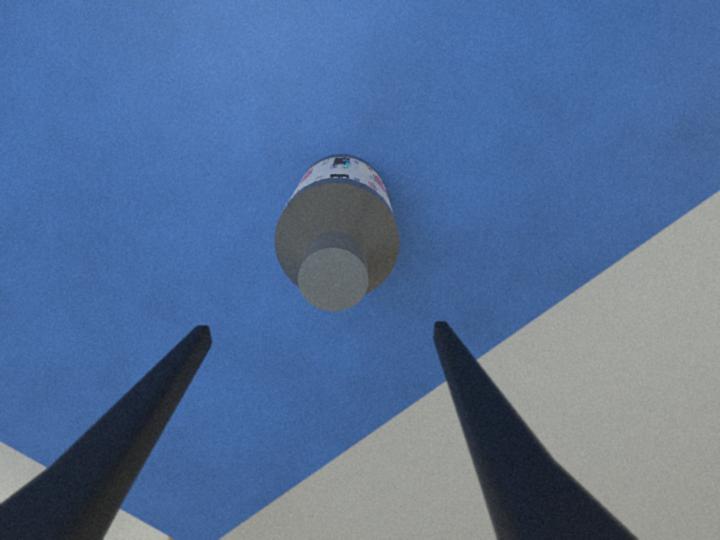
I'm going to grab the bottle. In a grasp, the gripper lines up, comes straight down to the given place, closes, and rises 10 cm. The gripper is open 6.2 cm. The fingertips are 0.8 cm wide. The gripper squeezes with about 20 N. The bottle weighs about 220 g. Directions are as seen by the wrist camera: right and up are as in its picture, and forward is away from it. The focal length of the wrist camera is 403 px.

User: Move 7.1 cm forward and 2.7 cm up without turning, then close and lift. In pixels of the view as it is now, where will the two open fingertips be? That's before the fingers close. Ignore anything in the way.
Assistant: (269, 249) and (406, 247)

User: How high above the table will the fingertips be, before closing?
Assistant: 10.6 cm

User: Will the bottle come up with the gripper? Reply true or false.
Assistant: true

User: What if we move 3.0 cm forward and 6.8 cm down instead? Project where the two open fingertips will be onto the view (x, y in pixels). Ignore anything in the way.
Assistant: (242, 515) and (418, 511)

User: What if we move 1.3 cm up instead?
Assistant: (212, 286) and (434, 282)
